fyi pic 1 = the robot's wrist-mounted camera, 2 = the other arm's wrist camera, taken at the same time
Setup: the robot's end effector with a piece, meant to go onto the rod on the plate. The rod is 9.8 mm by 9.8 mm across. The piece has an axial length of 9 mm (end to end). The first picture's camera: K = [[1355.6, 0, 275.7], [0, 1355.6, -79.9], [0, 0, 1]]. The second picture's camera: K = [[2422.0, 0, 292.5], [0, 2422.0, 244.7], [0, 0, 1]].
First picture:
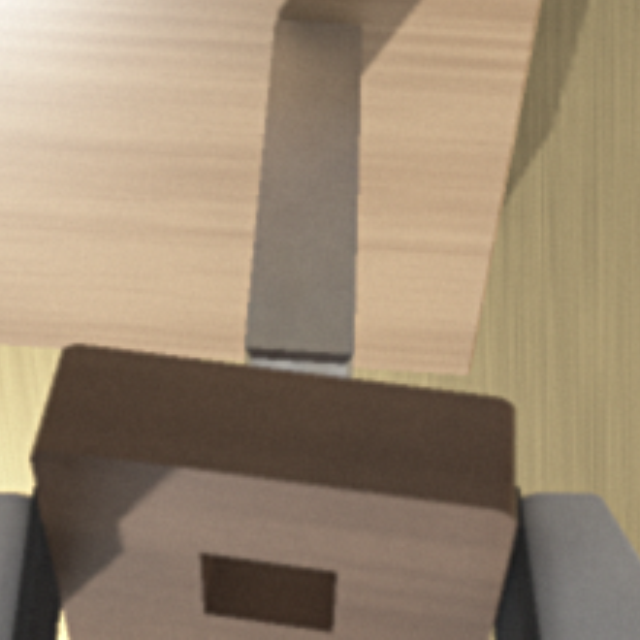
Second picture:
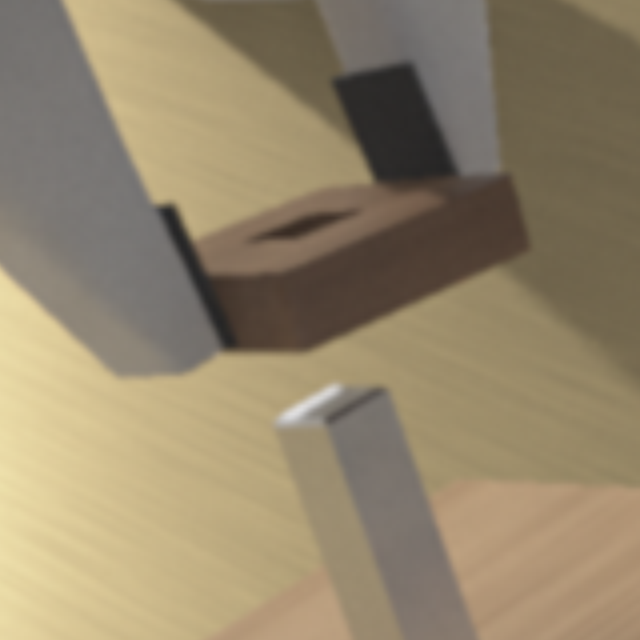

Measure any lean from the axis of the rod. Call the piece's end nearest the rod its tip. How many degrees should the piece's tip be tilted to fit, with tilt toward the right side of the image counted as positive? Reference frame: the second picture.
4°
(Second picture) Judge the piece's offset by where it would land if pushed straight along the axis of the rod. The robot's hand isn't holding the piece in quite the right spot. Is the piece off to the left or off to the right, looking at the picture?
It's off to the right.
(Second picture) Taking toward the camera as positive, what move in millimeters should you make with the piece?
-3.9 mm
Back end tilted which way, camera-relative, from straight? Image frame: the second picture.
Away from the camera.
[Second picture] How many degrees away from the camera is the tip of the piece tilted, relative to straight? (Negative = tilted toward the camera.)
-2°
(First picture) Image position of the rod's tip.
(297, 387)
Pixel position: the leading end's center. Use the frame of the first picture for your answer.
(283, 484)
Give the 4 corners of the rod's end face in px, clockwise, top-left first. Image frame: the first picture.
(251, 358), (346, 365), (342, 414), (251, 408)
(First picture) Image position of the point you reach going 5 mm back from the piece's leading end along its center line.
(275, 545)
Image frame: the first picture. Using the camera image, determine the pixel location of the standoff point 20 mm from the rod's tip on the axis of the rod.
(284, 617)
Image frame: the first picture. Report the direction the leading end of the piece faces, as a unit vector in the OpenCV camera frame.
[0.14, -0.63, 0.77]
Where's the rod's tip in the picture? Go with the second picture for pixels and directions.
(328, 401)
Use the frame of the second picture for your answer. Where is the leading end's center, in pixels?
(325, 301)
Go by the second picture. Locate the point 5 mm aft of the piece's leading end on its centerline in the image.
(313, 258)
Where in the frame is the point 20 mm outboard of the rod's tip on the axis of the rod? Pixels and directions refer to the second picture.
(268, 237)
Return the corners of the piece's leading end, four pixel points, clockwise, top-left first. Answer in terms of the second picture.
(117, 354), (342, 257), (539, 248), (305, 355)
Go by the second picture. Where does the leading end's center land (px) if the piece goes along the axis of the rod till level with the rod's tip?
(361, 399)
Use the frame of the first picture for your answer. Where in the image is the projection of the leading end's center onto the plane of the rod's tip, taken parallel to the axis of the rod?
(291, 355)
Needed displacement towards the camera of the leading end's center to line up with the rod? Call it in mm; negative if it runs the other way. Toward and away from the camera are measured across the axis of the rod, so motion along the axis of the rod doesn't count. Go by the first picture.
-5.2
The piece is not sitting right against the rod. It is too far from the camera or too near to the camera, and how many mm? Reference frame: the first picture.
Too near to the camera, by 5.2 mm.
